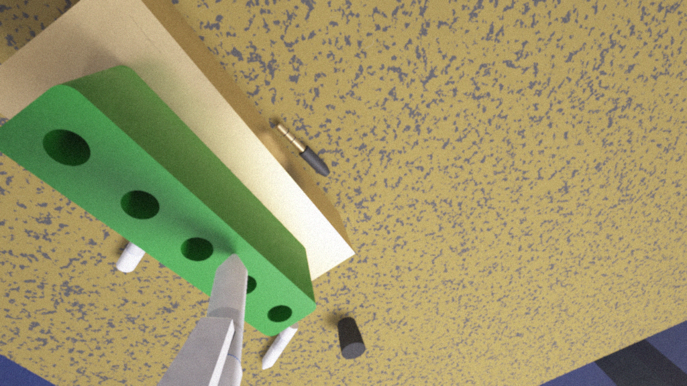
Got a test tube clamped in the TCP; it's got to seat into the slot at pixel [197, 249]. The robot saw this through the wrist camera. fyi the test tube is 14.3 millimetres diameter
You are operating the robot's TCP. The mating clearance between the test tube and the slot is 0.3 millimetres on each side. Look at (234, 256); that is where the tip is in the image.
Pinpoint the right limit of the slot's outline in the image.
(213, 251)
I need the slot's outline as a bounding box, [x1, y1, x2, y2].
[180, 237, 213, 261]
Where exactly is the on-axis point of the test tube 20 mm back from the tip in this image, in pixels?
(230, 284)
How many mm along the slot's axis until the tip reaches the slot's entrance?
2.1 mm
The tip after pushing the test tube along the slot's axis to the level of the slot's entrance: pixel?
(234, 253)
